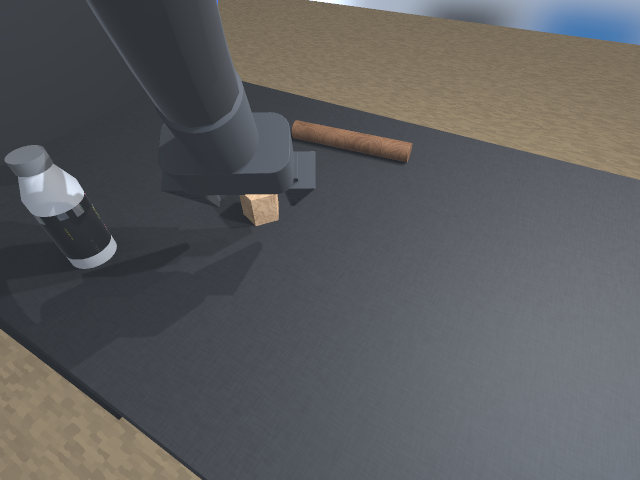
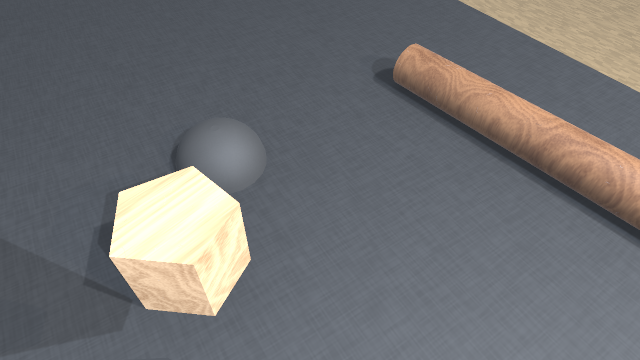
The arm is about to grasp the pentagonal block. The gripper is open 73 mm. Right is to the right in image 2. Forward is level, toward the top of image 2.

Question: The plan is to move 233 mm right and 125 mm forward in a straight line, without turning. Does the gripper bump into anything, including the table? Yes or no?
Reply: No
